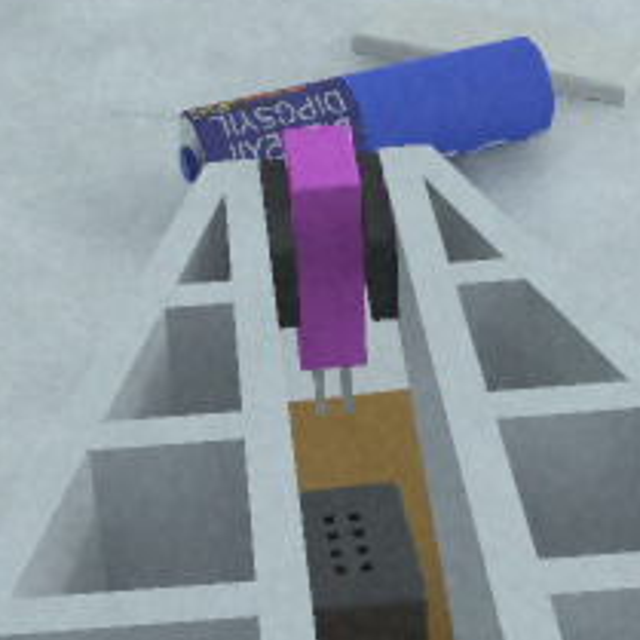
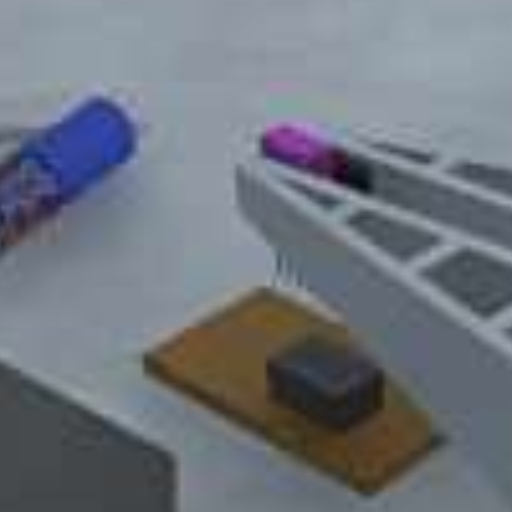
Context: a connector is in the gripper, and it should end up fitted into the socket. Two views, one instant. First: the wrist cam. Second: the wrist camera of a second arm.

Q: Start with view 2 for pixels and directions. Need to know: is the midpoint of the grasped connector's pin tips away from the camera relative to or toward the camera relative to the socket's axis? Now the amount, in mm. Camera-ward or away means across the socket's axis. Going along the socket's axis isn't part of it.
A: 3.6 mm away
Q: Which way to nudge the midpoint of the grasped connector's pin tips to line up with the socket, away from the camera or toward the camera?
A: Toward
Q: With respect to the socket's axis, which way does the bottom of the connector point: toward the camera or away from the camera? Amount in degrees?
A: 0°
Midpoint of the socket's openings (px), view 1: [347, 542]
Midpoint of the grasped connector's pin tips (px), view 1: [331, 389]
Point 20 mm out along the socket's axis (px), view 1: [339, 375]
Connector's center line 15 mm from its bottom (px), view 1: [325, 255]
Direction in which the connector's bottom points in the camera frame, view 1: [0.09, 0.83, 0.55]
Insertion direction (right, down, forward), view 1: [0.09, 0.83, 0.56]
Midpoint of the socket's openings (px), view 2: [325, 362]
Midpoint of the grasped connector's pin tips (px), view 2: [300, 279]
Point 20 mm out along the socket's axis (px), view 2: [324, 263]
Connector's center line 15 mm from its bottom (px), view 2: [297, 200]
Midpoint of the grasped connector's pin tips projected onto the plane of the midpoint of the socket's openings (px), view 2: [301, 351]
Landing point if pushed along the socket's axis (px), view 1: [337, 506]
